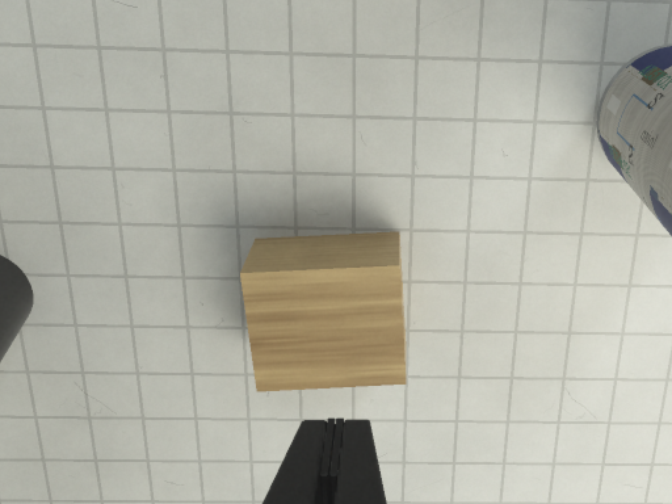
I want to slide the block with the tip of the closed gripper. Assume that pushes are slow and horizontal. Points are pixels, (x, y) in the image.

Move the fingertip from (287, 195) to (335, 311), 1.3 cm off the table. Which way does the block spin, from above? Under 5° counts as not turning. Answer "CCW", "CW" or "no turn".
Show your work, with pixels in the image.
In the image, it goes mostly down.
The center of mass is at (329, 310). Projected to the push's height, it's at (330, 303).
The push's line passes through the center of mass.
Pushing down, through the center of mass, slides it with almost no turn.
Answer: no turn
